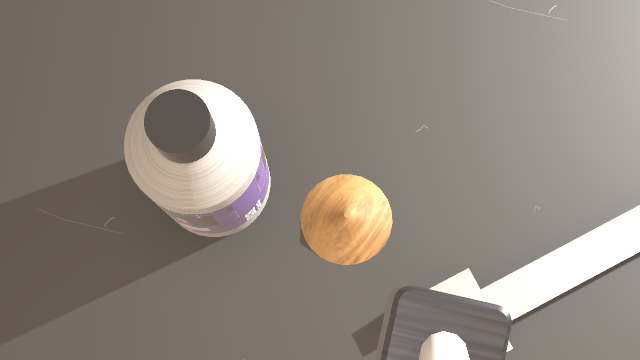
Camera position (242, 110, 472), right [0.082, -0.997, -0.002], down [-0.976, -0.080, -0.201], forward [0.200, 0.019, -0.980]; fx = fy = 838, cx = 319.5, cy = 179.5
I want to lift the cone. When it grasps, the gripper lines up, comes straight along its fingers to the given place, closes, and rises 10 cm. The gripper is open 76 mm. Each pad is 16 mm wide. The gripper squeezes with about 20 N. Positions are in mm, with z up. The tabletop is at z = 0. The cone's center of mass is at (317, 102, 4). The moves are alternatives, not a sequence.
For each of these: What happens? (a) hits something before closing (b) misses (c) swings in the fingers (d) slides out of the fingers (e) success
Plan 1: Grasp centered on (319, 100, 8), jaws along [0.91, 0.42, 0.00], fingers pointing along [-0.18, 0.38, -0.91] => d
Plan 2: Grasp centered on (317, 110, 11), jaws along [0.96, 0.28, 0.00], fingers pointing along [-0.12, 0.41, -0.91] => d
